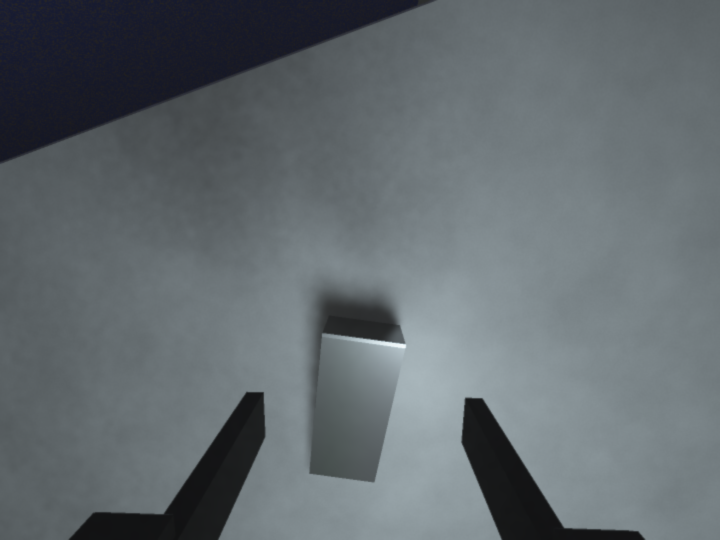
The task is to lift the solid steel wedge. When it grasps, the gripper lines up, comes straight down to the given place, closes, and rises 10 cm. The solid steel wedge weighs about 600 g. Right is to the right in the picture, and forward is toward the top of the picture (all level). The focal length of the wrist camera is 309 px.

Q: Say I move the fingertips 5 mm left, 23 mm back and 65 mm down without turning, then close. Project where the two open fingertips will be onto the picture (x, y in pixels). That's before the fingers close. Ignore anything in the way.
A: [294, 378] and [418, 381]

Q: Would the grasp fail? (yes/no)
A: no

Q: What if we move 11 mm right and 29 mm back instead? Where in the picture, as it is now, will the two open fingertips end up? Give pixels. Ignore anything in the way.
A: [298, 478] and [486, 484]

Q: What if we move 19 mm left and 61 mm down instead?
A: [267, 345] and [396, 348]

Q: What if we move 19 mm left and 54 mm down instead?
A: [263, 350] and [397, 353]

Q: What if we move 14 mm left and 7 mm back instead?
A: [231, 426] and [423, 432]

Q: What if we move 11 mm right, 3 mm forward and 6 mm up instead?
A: [289, 414] and [497, 420]

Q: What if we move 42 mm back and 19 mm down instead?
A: [284, 467] and [443, 472]

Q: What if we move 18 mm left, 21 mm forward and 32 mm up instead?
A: [155, 413] and [432, 421]

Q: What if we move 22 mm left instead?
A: [208, 411] and [402, 416]
